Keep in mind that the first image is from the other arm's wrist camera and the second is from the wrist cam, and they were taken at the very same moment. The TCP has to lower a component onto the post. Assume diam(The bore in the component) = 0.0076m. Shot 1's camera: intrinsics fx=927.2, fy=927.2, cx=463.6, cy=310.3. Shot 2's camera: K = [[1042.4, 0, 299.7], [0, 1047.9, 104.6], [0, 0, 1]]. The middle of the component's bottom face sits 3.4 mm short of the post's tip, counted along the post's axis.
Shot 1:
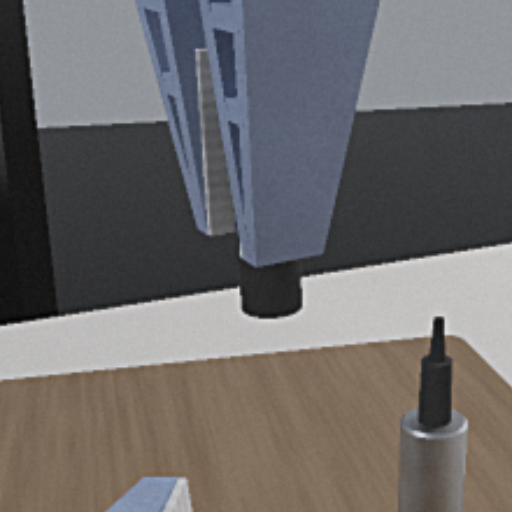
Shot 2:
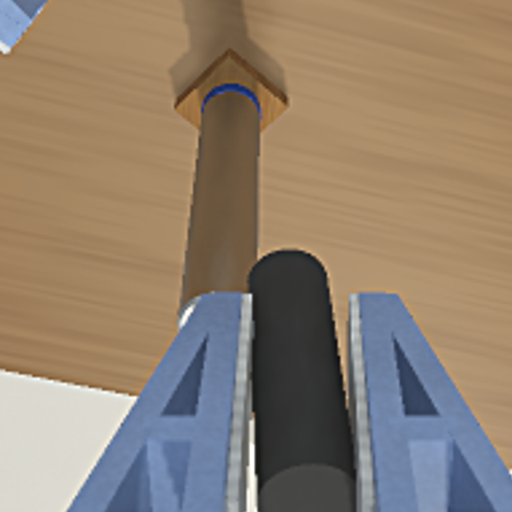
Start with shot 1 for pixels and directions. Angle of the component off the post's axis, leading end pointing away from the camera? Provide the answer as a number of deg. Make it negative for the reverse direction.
-2
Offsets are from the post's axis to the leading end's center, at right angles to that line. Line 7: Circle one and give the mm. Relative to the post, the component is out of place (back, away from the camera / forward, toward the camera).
Forward, toward the camera, 5.4 mm
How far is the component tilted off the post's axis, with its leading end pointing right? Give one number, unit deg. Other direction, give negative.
2
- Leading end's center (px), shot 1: [272, 309]
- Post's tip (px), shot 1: [439, 318]
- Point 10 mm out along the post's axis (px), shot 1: [441, 266]
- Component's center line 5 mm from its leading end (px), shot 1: [270, 281]
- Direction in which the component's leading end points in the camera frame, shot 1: [-0.01, 0.94, 0.33]
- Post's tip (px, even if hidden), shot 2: [210, 422]
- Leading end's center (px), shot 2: [287, 281]
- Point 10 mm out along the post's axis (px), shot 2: [207, 476]
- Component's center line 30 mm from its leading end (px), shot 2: [304, 454]
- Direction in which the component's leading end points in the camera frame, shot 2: [-0.07, -0.46, 0.89]
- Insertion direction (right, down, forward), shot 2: [-0.03, -0.47, 0.88]
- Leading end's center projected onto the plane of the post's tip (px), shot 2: [287, 265]
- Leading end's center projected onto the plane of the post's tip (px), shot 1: [272, 327]
